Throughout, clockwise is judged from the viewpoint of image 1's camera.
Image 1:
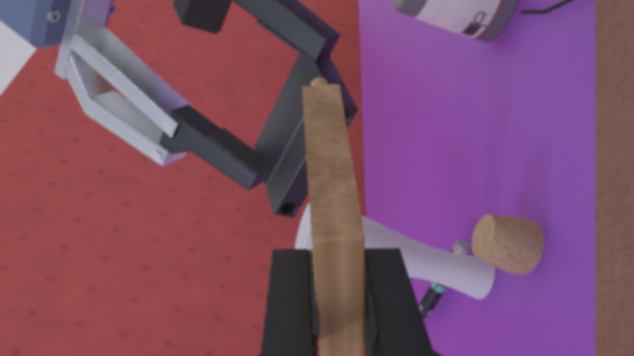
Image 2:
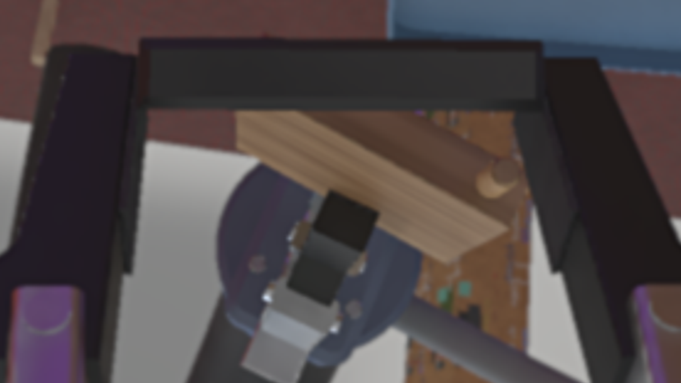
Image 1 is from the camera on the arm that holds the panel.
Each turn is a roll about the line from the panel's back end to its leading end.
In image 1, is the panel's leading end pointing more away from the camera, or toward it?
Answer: Away

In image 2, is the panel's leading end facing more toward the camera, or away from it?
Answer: Toward

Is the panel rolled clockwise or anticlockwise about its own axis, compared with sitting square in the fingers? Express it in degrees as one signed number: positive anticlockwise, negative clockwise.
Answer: 4
